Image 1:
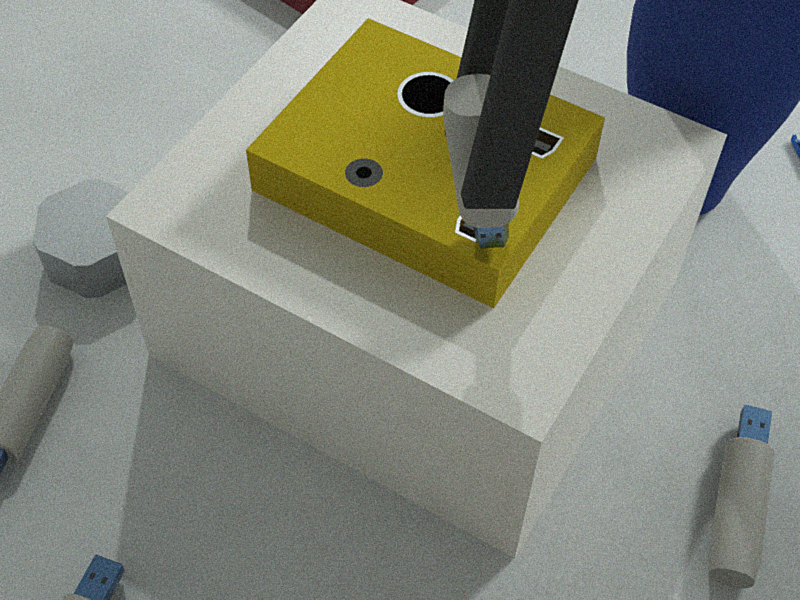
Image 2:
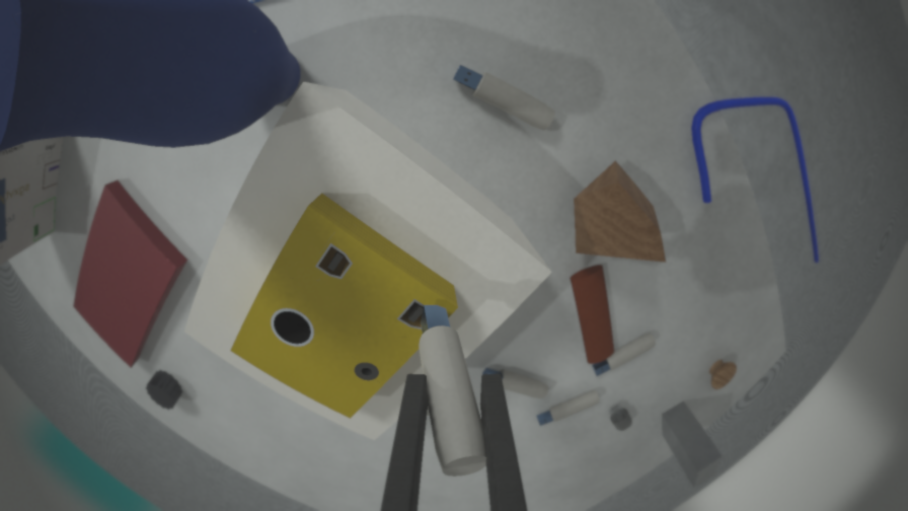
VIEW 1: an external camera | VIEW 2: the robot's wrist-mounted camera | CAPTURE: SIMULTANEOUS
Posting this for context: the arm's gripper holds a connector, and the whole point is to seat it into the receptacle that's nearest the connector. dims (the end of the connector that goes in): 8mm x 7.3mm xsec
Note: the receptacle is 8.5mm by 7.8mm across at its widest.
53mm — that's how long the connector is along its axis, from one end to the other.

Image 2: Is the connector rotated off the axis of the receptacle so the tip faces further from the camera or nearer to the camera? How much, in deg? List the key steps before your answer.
If it were straight, the connector would be seen about 34° from end-on
It's seen about 43° from end-on
Its back end leans 43 - 34 = 9° further from the camera, so its tip points nearer to the camera
Final answer: 9° nearer
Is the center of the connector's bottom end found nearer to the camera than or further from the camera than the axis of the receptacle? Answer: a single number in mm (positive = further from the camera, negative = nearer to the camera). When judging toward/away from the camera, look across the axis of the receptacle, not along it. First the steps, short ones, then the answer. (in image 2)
Image 2: tip at (433, 314), receptacle at (416, 316)
Image 1: tip at (492, 235), receptacle at (477, 225)
Let g be the gap along the axis, d the offset away from image 2's camera, and s the offset to the right in image 2
s ≈ 5.5 mm
In image 2 it looks -0.7 mm out along the axis: 0.56 g + 0.83 d - 0.03 s = -0.7
In image 1 it looks -1.9 mm out along the axis: 0.63 g - 0.19 d - 0.75 s = -1.9
Solving: g = 2.8 mm, d = -2.5 mm
Final answer: -2.5
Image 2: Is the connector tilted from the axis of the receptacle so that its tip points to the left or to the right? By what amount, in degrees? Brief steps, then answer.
Tip at (433, 314)
50 mm back along its center line: (463, 457)
If it were straight, that would be at (442, 442)
The difference has a component of 21.8 px to the right
At about 4.54 px/mm, that's 21.8 / 4.54 = 4.8 mm
Its back end leans asin(4.8 / 50) = 6° that way, so its tip points to the left
Final answer: 6° left
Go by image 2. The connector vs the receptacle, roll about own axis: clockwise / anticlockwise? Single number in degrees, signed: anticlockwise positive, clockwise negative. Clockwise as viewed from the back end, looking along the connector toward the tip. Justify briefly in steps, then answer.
Across its tip, its midline runs from (422, 313) to (444, 314)
Matched to the receptacle, that would run from (424, 309) to (441, 318)
So it's rolled about 29° anticlockwise
Final answer: 29
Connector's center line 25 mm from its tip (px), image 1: (484, 174)
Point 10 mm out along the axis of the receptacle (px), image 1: (480, 198)
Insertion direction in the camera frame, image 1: [-0.01, 0.58, 0.82]
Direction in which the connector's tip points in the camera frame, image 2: [-0.18, -0.54, 0.82]
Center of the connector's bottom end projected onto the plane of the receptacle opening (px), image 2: (432, 309)
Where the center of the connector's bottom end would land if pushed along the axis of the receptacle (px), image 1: (491, 242)
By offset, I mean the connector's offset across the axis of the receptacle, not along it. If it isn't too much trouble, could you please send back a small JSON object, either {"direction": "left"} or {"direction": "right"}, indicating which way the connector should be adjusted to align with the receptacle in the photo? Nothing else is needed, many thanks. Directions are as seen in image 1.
{"direction": "left"}
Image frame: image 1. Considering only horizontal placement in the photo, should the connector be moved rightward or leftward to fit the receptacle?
It should be moved leftward.
